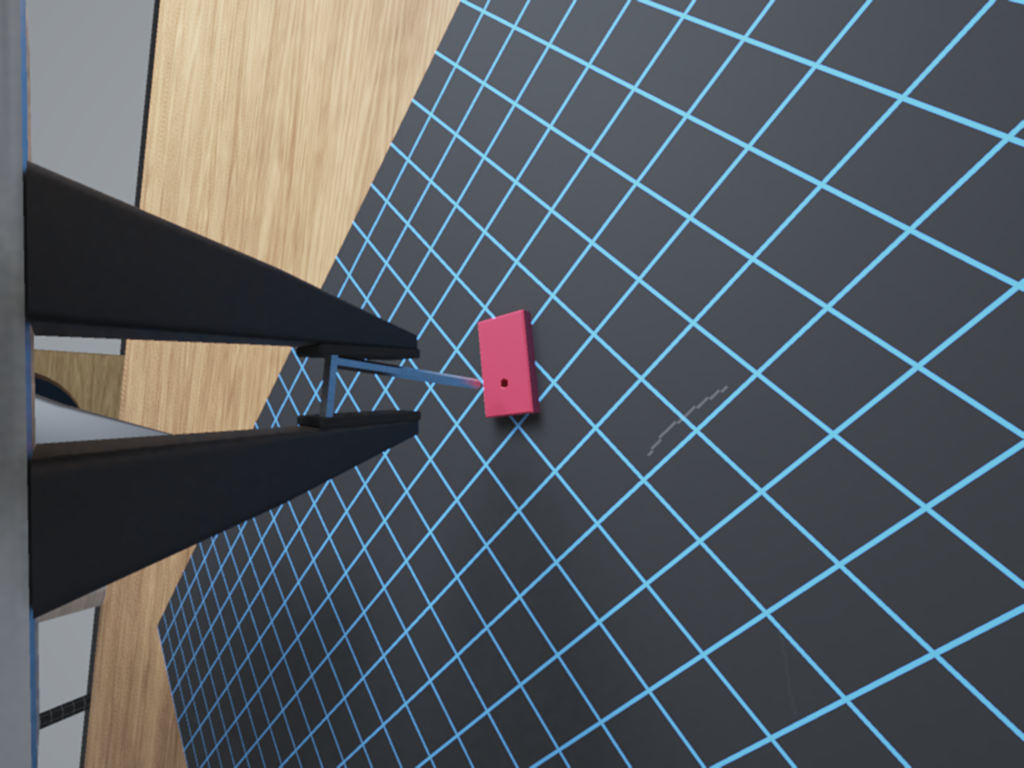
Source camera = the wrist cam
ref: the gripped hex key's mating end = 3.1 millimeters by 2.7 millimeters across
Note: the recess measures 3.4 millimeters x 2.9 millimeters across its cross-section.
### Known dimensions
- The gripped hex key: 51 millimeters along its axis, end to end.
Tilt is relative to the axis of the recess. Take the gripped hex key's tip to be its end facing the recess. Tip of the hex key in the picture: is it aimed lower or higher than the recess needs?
lower
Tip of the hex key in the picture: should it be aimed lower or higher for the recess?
higher
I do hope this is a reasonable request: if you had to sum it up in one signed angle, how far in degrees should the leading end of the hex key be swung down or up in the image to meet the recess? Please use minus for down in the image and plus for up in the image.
+3.9°
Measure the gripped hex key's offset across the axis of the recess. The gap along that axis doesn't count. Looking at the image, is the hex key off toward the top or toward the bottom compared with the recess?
It's off toward the bottom of the image.
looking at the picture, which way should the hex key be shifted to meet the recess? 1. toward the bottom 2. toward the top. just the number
2
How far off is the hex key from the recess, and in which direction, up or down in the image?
0.7 mm down
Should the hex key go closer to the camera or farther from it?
Closer
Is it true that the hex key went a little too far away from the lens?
Yes
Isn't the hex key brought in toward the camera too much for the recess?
No
